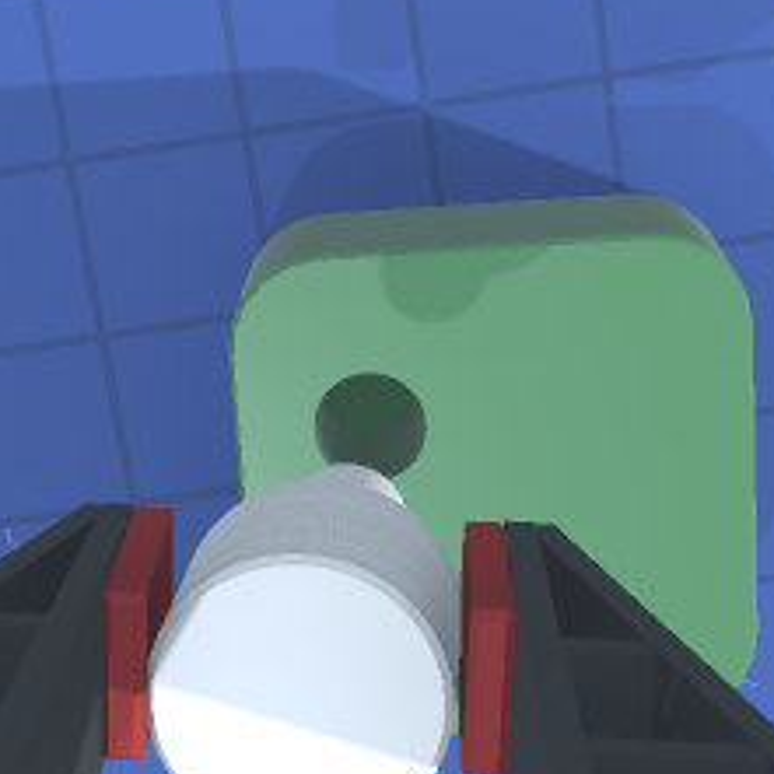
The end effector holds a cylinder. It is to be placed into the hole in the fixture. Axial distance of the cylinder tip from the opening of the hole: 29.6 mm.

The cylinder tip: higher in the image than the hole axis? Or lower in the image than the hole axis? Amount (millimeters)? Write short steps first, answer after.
Leading end at (347,520), hole at (370,428)
Gap along the axis ≈ 29.6 mm
Pushed straight in, it lands at (355,415)
Its miss has a component of 12.4 px toward the top of the picture
Scale that way ≈ 11.94 px/mm
Offset = 12.4 / 11.94 = 1.0 mm
Final answer: 1.0 mm higher
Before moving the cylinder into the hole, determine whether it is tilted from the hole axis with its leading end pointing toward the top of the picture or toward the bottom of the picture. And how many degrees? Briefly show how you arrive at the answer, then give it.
Leading end at (347,520)
30 mm back along its center line: (307,667)
If it were straight, that would be at (336,669)
The difference has a component of 0.6 px toward the top of the picture
At about 16.1 px/mm, that's 0.6 / 16.1 = 0.0 mm
Its back end leans asin(0.0 / 30) = 0° that way
Final answer: 0°
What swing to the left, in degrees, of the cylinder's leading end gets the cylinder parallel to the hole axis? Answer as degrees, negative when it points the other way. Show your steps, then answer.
Leading end at (347,520)
30 mm back along its center line: (307,667)
If it were straight, that would be at (336,669)
The difference has a component of 28.1 px to the left
At about 17.14 px/mm, that's 28.1 / 17.14 = 1.6 mm
Its back end leans asin(1.6 / 30) = 3° that way, so its leading end points to the right
Final answer: 3
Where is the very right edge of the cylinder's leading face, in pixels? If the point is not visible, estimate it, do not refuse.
(406,522)
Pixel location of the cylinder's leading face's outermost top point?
(347,464)
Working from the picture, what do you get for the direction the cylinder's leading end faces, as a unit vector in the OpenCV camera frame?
[0.09, -0.32, 0.94]
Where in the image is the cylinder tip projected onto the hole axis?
(364,535)
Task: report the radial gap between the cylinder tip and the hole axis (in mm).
1.5
